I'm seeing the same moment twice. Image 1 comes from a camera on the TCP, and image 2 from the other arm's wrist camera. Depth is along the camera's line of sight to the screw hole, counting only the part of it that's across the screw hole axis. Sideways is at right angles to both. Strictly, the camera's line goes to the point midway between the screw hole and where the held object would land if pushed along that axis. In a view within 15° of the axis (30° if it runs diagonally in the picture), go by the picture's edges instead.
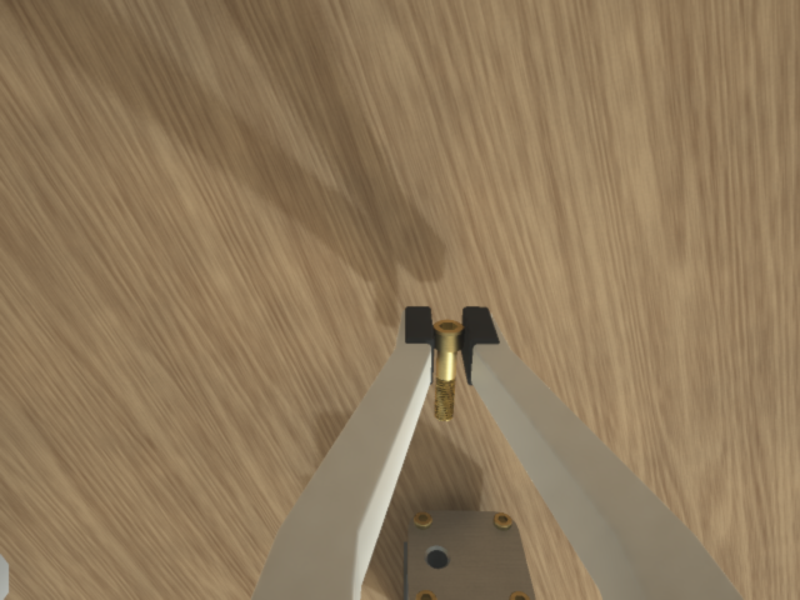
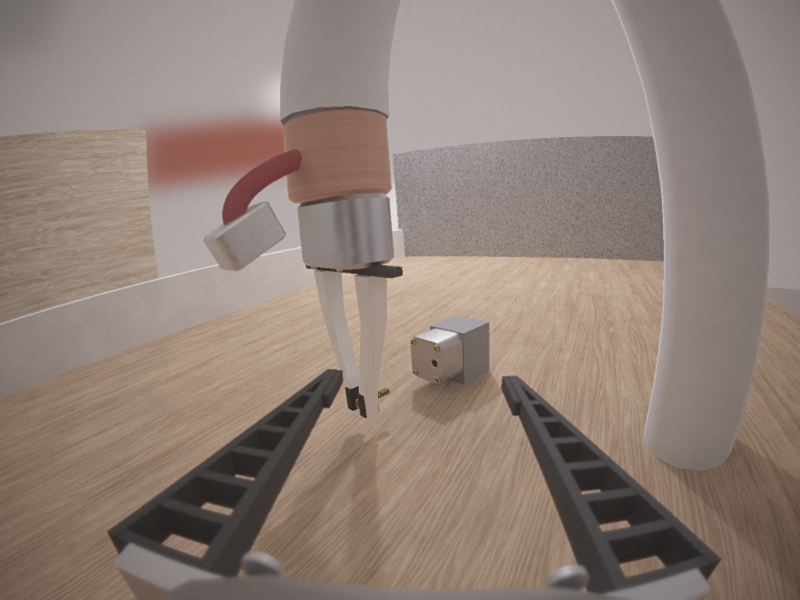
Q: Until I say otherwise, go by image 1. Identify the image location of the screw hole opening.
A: [437, 557]

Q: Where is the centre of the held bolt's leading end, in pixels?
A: [443, 415]

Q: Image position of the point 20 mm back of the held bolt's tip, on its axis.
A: [446, 359]

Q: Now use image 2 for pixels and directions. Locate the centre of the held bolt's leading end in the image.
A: [387, 390]

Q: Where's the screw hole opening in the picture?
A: [434, 363]

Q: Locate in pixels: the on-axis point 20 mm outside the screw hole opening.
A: [418, 371]

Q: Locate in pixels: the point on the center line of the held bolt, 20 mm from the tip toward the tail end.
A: [368, 399]

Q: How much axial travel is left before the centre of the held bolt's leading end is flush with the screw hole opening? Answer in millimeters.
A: 56 mm

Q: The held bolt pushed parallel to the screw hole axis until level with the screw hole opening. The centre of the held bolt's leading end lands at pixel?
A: [434, 368]

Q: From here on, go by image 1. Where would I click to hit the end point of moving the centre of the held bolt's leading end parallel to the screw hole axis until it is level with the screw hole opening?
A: [436, 544]

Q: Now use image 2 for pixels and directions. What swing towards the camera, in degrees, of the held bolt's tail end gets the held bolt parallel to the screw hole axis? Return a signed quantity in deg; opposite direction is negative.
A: 0.0

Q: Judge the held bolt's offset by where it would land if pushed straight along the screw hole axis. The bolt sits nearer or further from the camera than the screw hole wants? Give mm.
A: Further, 3 mm.

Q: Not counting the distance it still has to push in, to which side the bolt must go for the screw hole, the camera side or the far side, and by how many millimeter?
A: To the camera side, 3 mm.

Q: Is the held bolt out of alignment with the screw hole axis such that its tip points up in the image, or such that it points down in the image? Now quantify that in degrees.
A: 0.0°

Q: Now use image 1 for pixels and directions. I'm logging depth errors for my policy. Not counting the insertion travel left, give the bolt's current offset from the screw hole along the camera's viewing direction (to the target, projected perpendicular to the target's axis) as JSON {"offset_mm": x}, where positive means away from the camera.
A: {"offset_mm": 5}

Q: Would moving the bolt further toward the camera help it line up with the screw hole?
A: Yes
